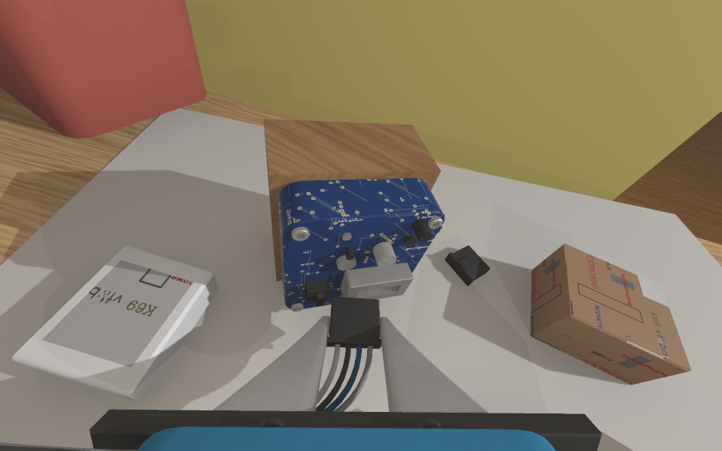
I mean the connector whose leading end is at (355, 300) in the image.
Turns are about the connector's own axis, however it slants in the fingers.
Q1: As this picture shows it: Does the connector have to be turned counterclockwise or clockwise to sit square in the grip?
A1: Counterclockwise
